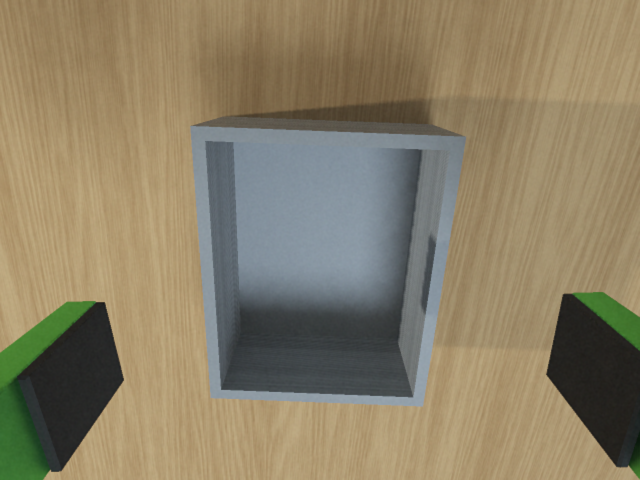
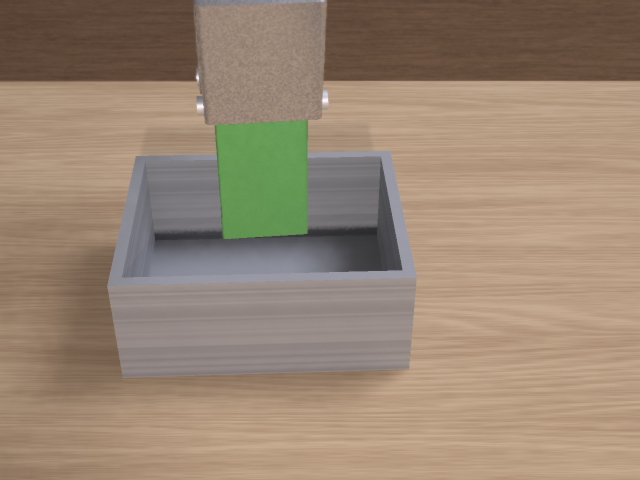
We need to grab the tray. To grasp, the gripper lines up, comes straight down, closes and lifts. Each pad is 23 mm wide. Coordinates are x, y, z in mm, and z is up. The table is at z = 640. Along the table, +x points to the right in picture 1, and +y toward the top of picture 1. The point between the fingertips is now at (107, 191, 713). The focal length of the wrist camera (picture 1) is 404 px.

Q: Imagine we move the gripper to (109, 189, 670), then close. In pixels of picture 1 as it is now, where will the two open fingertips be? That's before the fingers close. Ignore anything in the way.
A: (183, 274) and (493, 268)

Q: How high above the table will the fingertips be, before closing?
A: 30 mm

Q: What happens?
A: It's held firmly, and lifts cleanly.

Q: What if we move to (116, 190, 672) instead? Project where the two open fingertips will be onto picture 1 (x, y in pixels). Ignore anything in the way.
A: (201, 273) and (517, 267)

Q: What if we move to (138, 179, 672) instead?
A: (266, 304) and (575, 298)

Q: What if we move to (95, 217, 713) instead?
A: (46, 246) and (525, 236)

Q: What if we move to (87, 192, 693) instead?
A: (82, 296) and (448, 289)

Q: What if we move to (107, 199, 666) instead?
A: (176, 243) and (486, 237)
